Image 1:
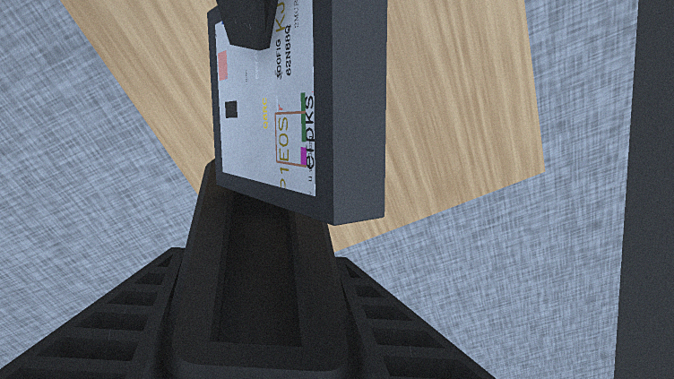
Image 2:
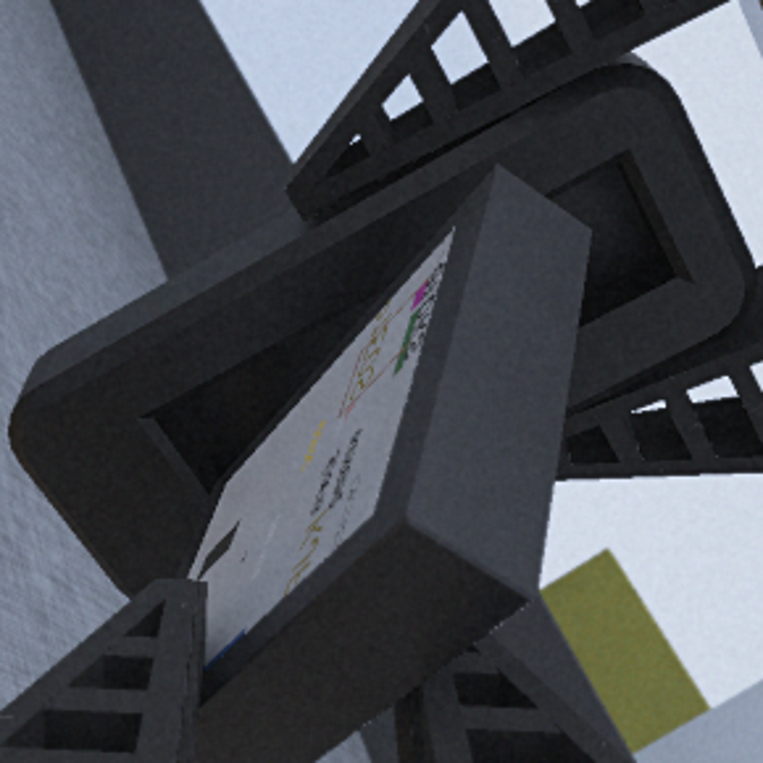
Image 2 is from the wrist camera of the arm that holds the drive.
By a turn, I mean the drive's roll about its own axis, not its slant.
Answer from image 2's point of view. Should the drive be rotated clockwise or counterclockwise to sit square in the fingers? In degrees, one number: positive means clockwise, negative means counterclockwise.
-28

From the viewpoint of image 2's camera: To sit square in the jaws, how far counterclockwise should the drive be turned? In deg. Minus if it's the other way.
28
